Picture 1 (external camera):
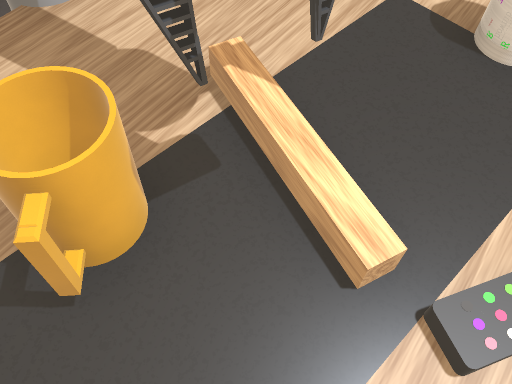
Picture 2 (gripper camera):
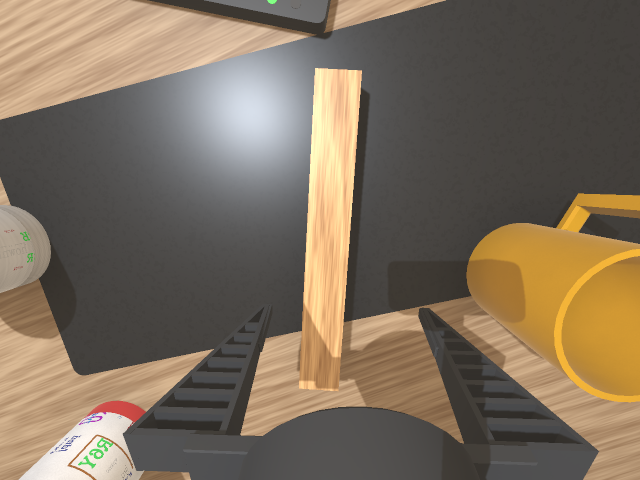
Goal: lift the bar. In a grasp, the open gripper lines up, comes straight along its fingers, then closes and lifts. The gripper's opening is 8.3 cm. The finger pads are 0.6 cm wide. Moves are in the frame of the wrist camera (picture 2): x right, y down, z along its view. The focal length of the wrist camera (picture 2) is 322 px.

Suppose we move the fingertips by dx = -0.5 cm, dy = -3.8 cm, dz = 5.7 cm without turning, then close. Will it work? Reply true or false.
true

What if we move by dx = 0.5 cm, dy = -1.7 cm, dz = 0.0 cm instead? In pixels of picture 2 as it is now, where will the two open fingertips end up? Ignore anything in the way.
[281, 278] and [427, 281]

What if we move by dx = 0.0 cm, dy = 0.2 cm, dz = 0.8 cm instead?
[274, 309] and [414, 313]

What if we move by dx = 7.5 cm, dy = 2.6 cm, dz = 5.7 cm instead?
[383, 326] and [495, 329]
